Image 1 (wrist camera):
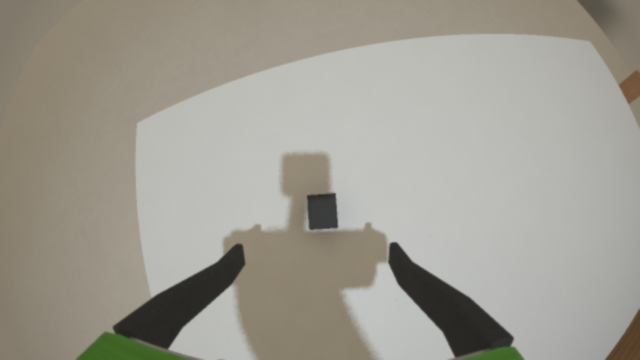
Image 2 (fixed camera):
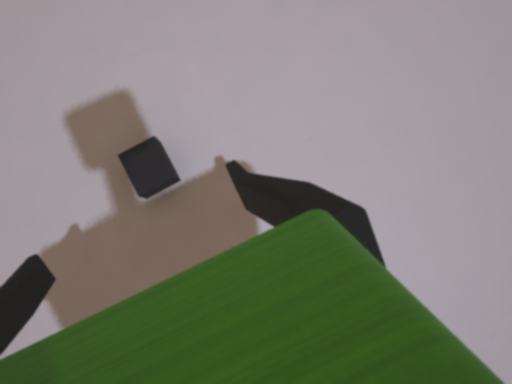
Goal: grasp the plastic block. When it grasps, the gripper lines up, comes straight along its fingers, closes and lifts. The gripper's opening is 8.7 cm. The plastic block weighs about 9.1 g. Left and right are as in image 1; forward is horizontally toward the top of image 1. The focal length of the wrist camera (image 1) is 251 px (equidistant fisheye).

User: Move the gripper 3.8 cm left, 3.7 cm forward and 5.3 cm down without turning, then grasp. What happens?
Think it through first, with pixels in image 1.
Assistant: Open fingertips: (225, 209) and (326, 208)
Their height above the table: 1.2 cm
Way in: a finger hits the plastic block at (331, 219).
Answer: A finger hits the plastic block on the way in.
